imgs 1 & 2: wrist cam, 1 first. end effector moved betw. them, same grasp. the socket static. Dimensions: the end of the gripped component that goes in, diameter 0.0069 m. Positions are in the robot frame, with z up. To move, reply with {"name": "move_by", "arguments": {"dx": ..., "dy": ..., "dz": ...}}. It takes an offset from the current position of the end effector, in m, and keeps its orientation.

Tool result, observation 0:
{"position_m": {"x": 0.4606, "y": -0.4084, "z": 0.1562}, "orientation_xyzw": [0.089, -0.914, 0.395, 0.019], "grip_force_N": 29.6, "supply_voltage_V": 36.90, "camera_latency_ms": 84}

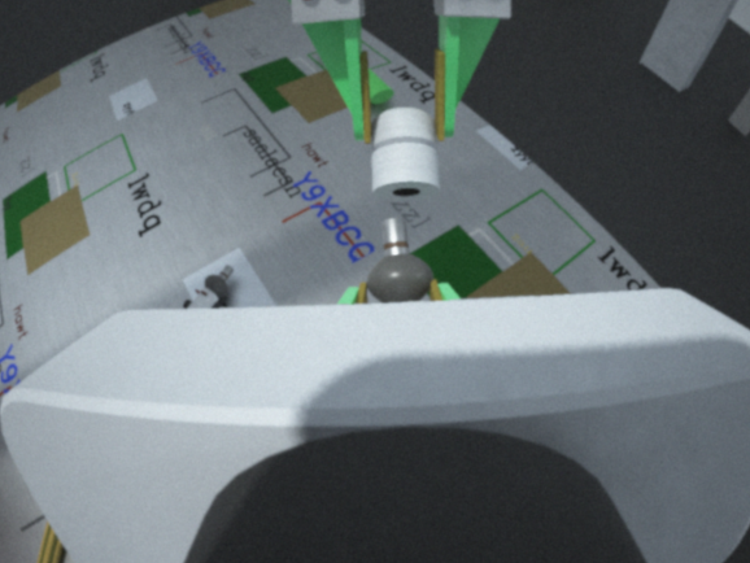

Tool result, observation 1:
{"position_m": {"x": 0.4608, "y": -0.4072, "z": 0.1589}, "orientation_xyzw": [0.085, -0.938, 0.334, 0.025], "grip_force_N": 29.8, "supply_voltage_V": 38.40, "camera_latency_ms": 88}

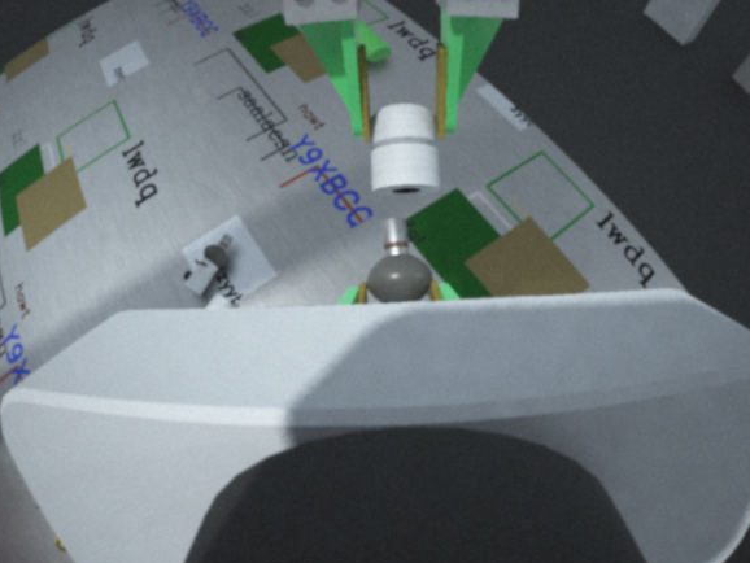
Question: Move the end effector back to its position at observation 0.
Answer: {"name": "move_by", "arguments": {"dx": -0.0002, "dy": -0.0012, "dz": -0.0027}}
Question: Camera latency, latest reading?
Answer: 88 ms
